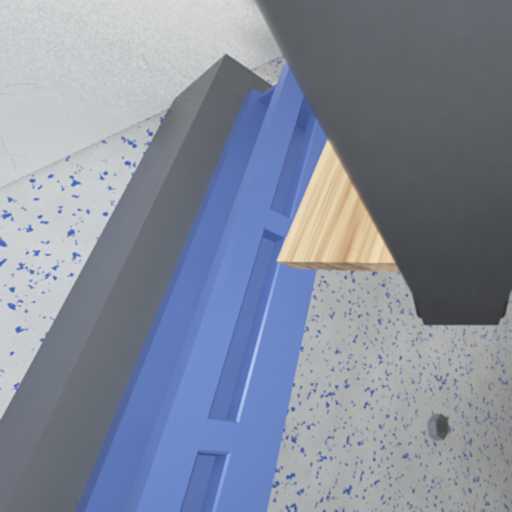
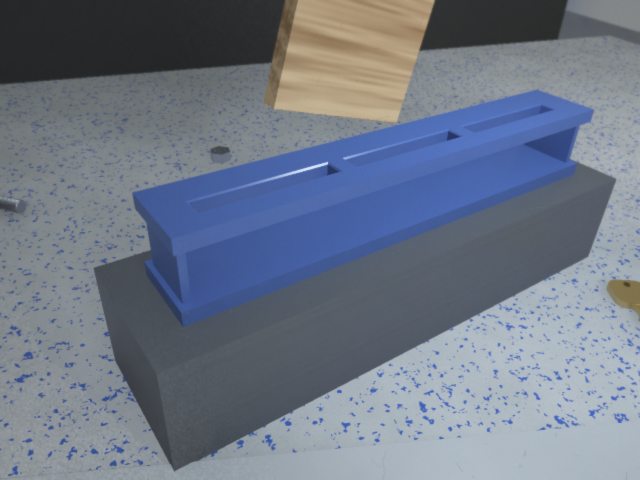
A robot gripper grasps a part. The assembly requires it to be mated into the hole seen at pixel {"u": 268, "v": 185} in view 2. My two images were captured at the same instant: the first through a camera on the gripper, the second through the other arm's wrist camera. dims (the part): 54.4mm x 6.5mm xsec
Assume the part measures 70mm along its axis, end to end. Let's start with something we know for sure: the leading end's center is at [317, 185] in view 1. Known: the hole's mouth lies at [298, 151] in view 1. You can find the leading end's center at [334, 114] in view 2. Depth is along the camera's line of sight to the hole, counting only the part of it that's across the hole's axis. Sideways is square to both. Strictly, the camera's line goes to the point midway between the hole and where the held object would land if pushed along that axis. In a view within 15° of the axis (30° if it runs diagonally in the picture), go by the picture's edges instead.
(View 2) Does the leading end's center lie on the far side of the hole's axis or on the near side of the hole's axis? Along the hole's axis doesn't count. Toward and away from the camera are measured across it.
Far side
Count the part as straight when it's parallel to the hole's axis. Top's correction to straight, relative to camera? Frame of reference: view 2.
10° toward the camera.
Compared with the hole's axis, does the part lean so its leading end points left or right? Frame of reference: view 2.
Left
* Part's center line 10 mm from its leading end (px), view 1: [336, 182]
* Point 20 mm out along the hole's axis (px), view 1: [332, 130]
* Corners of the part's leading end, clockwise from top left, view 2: [263, 103], [384, 117], [396, 123], [273, 109]
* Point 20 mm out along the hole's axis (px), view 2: [267, 130]
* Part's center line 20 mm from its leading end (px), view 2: [350, 54]
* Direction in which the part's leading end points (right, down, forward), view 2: [-0.25, 0.89, 0.39]
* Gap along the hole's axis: 21.2 mm
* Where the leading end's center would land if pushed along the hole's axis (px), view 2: [331, 169]
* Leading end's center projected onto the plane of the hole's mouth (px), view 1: [278, 205]
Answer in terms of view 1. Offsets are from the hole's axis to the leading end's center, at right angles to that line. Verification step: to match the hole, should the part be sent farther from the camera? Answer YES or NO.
YES
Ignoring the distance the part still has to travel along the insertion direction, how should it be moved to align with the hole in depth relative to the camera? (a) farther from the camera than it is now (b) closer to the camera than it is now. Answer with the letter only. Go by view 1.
a
